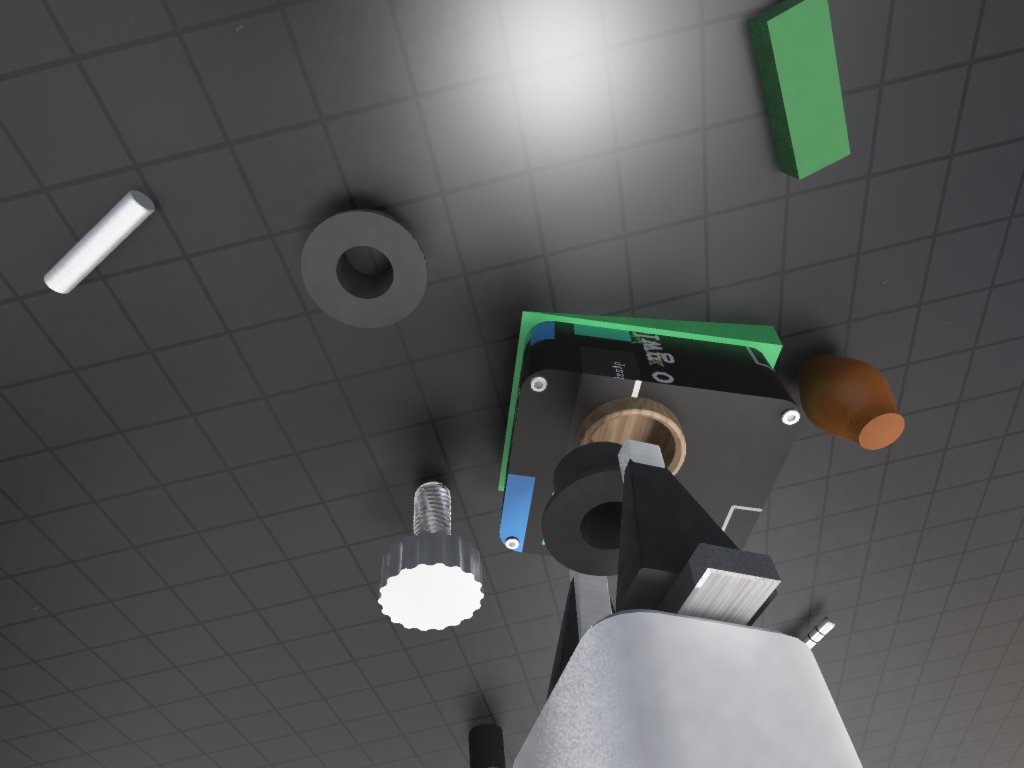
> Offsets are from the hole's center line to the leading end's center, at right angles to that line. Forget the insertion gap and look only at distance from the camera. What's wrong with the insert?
Too close to the camera.
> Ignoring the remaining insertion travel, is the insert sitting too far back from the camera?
No.
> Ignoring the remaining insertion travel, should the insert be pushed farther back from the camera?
Yes.
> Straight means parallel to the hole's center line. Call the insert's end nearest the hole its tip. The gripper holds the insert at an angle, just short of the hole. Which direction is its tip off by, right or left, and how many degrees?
Left, 6 degrees
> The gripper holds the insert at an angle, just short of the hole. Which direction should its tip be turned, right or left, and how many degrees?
Right, 6 degrees
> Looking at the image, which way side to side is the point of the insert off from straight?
Left
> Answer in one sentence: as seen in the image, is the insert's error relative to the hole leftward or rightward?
Its error is leftward.
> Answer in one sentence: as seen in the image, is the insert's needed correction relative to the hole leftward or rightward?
Its needed correction is rightward.
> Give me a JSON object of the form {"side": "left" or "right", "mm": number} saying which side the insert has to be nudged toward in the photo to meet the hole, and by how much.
{"side": "right", "mm": 11.5}
